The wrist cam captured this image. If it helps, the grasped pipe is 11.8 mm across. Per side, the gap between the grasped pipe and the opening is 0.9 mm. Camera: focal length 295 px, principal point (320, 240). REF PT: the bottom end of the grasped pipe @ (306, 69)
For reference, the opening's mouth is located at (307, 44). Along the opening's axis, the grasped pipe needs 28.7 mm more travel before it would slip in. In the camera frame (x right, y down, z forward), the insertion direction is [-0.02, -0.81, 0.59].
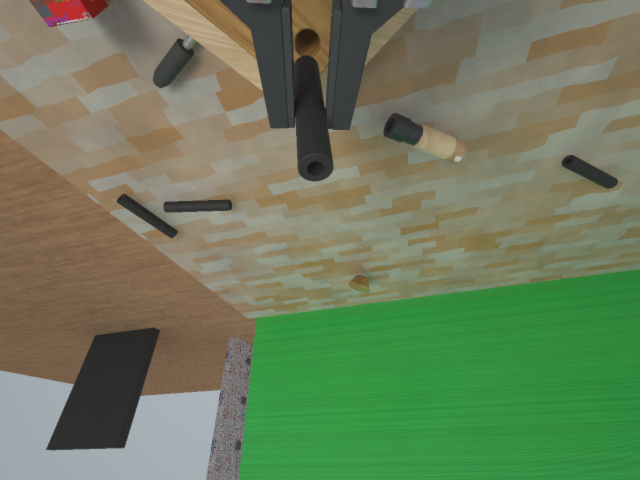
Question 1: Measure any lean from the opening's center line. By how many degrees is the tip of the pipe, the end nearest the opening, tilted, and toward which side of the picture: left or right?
3° to the left
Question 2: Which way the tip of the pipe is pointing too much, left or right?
It points too much to the left.
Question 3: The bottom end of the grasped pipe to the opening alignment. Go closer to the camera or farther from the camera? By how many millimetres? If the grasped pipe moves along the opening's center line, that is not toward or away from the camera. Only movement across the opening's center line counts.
0.7 mm farther
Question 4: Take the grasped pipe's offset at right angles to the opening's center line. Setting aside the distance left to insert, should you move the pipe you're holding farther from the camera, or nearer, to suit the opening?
Farther
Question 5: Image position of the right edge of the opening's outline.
(320, 45)
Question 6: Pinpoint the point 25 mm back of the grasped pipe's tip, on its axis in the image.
(308, 97)
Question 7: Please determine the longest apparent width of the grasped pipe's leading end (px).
27
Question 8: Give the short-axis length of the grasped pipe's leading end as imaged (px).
25
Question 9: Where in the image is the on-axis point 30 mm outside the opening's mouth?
(307, 72)
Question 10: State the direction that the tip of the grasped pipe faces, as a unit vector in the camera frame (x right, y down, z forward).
[-0.07, -0.81, 0.58]
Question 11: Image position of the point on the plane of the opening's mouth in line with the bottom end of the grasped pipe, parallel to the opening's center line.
(306, 43)
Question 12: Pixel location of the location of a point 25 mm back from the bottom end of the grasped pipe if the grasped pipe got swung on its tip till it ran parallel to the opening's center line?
(305, 97)
